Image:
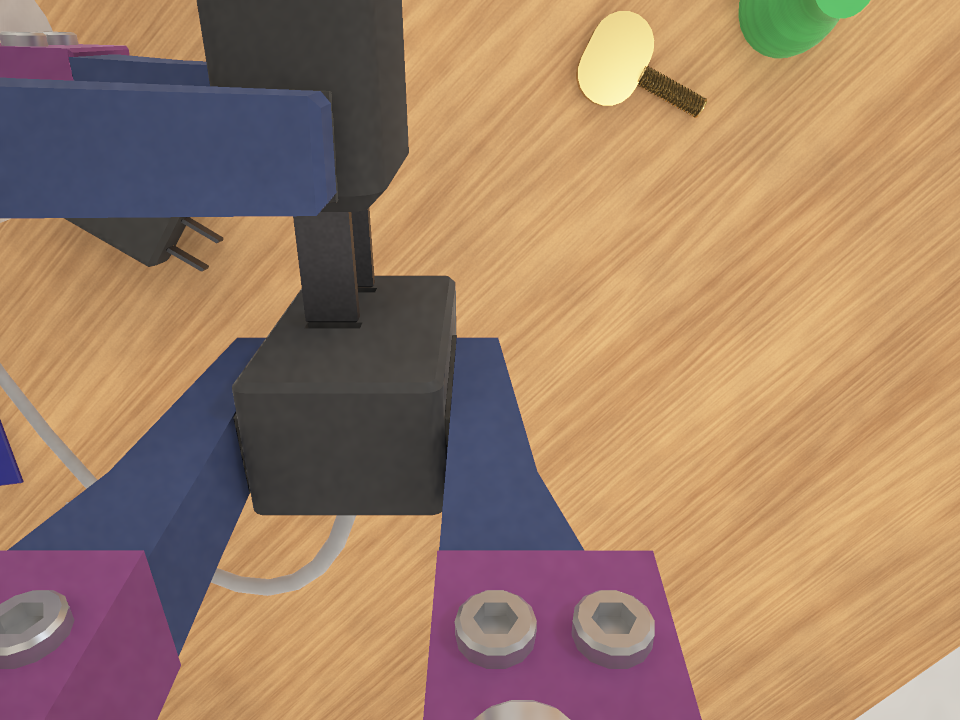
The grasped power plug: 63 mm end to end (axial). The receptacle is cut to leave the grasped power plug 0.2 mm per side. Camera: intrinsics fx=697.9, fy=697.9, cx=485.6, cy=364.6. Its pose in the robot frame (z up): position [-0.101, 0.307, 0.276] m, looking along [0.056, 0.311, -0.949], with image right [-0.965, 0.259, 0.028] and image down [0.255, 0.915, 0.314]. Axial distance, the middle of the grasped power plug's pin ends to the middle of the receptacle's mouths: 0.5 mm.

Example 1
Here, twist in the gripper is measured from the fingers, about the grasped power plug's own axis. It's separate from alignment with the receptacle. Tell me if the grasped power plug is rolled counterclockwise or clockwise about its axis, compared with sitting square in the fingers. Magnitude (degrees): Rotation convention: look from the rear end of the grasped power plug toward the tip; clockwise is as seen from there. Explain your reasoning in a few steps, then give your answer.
Across its tip, its midline runs from [318, 303] to [367, 303]
Square in the fingers, that would run from [318, 303] to [367, 303]
So it's rolled about 0°
Answer: 0 degrees
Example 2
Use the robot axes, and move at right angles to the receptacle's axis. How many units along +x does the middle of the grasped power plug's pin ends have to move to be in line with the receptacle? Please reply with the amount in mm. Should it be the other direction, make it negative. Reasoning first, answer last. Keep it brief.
Move right ≈ 0.0 mm, along [-0.96, 0.23, -0.18]
Move farther from the camera ≈ 0.0 mm, along [0.15, -0.17, -0.97]
x: 0.0 × -0.96 + 0.0 × 0.15 = 0.0 mm
Answer: 0.0
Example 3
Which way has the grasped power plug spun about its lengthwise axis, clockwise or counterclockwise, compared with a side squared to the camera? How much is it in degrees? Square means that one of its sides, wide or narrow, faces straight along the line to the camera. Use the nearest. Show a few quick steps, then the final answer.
Across its tip, its midline runs from [318, 303] to [367, 303]
Square to the camera, that would run from [318, 304] to [367, 301]
So it's rolled about 12° clockwise
Answer: Clockwise, 12 degrees
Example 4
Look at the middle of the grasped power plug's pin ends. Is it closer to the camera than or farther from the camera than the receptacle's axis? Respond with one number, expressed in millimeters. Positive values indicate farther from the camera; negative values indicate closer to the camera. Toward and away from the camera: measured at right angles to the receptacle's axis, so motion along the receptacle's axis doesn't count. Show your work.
Tip at [342, 303], receptacle at [343, 306]
Gap along the axis ≈ 0.5 mm
Pushed straight in, it lands at [343, 306]
Its miss has a component of 0.0 px closer to the camera
Scale that way ≈ 2.71 px/mm
Offset = 0.0 / 2.71 = 0.0 mm
Answer: 0.0
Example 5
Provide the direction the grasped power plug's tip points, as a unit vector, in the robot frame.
[0.25, 0.96, -0.13]
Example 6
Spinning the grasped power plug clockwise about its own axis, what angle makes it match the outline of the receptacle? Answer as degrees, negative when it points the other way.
0
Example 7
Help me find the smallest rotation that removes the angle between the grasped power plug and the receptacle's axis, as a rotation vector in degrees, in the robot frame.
[0, 0, 0]
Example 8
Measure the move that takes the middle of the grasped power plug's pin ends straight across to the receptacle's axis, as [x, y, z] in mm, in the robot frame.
[0.0, 0.0, 0.0]
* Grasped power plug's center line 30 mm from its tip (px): [318, 49]
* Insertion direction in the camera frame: [0.00, 0.90, 0.43]
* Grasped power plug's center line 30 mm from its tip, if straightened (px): [318, 49]
